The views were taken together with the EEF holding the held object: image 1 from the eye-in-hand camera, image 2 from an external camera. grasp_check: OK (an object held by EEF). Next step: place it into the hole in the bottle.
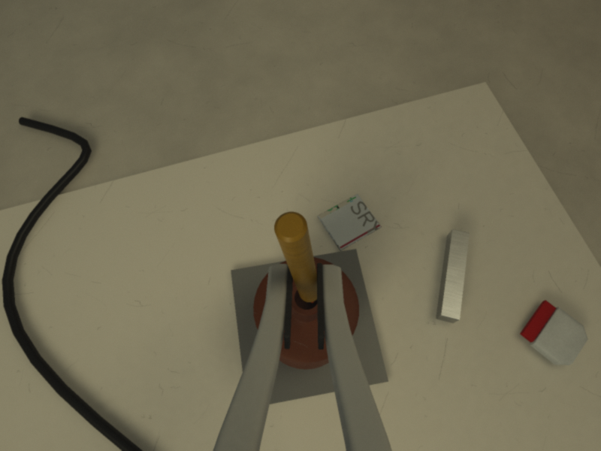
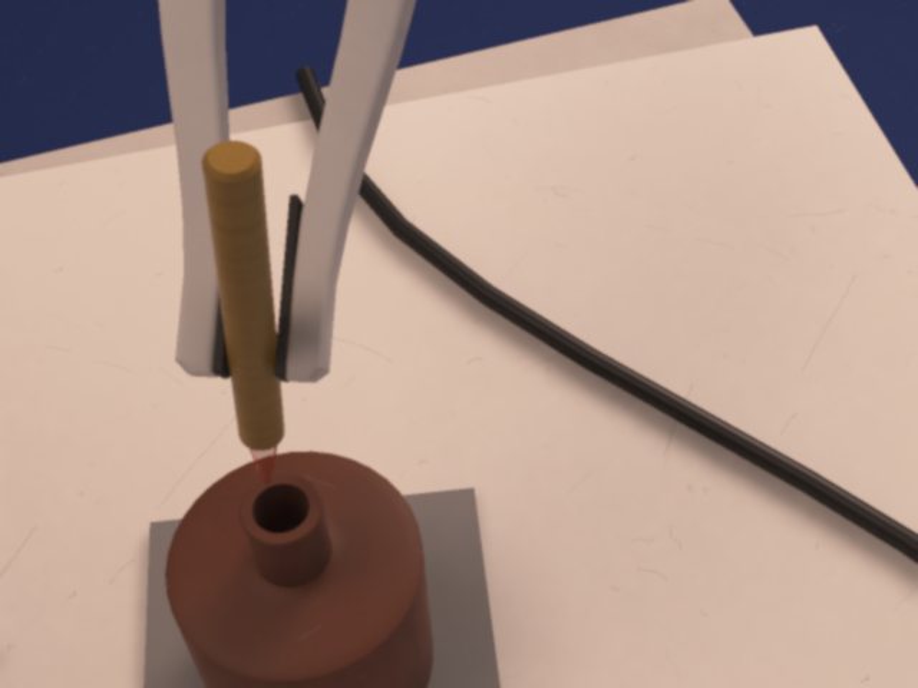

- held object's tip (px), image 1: (312,301)
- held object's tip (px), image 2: (267,481)
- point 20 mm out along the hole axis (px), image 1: (307,287)
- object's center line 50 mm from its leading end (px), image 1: (303,270)
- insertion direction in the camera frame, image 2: [0.03, 0.60, 0.80]
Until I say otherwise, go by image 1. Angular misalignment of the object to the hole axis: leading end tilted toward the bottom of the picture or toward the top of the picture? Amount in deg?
0°
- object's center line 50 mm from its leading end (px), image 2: (250,331)
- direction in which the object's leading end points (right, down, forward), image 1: [0.09, 0.39, 0.92]
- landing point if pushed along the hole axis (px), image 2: (270,495)
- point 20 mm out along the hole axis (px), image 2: (266,455)
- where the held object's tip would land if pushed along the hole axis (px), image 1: (311,303)
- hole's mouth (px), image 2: (280,508)
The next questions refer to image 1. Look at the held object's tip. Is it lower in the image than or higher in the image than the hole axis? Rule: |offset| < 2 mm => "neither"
lower
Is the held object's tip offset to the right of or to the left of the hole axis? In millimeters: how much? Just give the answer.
right, 2.5 mm
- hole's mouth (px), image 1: (306,297)
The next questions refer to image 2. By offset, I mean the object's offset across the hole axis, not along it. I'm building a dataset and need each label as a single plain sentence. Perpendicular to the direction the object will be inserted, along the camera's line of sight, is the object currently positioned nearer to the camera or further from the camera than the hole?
It is positioned further from the camera.
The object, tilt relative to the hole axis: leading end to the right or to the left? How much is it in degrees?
left, 5°
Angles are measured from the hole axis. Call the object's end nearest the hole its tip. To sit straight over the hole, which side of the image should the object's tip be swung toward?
Right
